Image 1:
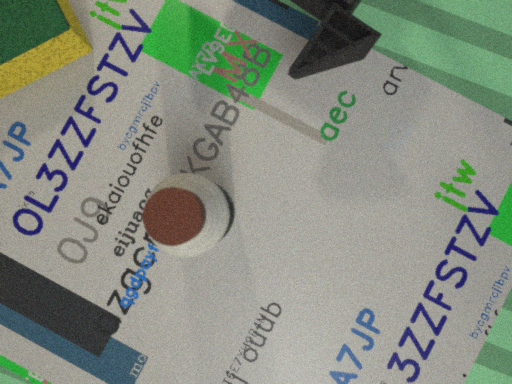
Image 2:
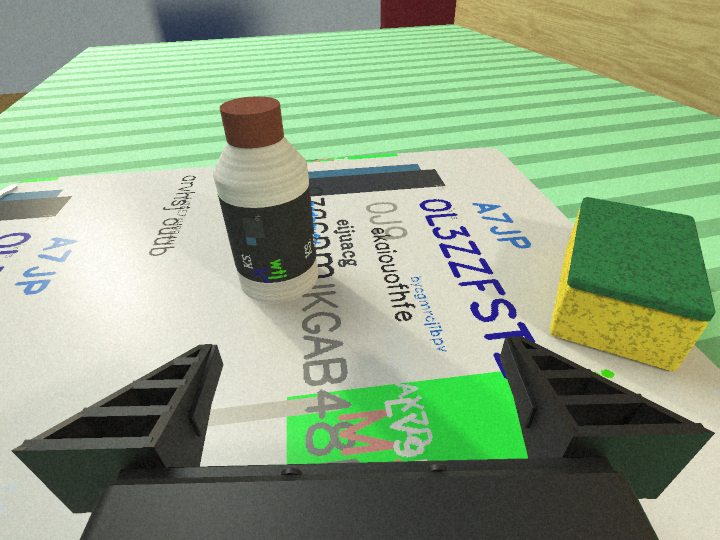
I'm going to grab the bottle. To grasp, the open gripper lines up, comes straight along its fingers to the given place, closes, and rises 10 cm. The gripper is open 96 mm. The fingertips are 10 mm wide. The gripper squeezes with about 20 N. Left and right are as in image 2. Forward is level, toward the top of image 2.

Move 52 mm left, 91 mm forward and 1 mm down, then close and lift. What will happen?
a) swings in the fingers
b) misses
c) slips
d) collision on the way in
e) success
c
